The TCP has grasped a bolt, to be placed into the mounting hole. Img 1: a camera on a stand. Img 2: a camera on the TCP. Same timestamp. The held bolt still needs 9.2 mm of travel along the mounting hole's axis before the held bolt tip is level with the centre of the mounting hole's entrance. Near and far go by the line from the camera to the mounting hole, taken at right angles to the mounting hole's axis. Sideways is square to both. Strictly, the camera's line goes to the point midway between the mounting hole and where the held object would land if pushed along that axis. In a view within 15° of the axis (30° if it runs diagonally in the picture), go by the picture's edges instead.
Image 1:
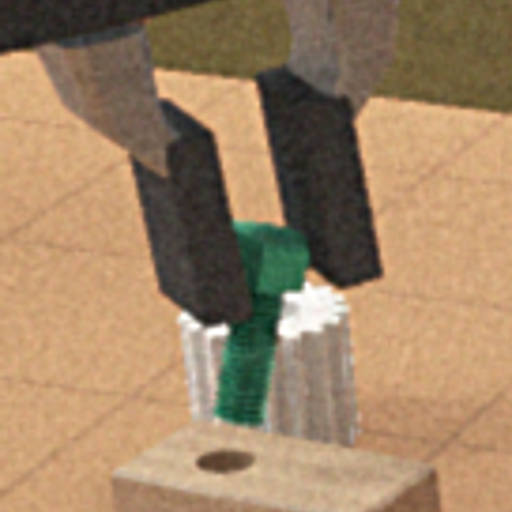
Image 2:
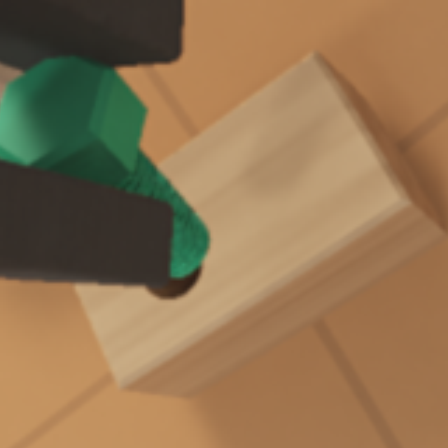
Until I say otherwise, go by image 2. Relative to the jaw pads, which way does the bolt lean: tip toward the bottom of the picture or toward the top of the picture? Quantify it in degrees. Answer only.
21° down
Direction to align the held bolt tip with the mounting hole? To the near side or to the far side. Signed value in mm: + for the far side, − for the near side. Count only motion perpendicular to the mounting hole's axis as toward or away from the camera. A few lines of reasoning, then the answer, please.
Image 2: tip at (180, 247), mounting hole at (170, 263)
Image 1: tip at (238, 418), mounting hole at (225, 461)
Let g be the gap along the axis, d the offset away from image 2's camera, and s the offset downward in image 2
s ≈ -2.2 mm
In image 2 it looks -0.4 mm out along the axis: 0.51 g + 0.86 d + 0.01 s = -0.4
In image 1 it looks 6.2 mm out along the axis: 0.92 g + 0.4 d - 0.03 s = 6.2
Solving: g = 9.2 mm, d = -5.9 mm
Answer: 5.9
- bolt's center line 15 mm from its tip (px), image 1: (254, 323)
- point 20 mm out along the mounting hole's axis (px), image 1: (210, 338)
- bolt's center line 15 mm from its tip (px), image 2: (117, 180)
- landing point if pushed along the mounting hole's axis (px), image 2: (216, 261)
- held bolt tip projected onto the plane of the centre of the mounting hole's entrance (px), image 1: (244, 475)
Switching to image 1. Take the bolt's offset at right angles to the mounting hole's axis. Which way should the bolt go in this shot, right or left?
It should go left.
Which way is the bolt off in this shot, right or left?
It's off to the right.
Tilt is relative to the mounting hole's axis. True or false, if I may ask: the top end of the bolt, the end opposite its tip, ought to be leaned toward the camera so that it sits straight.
True
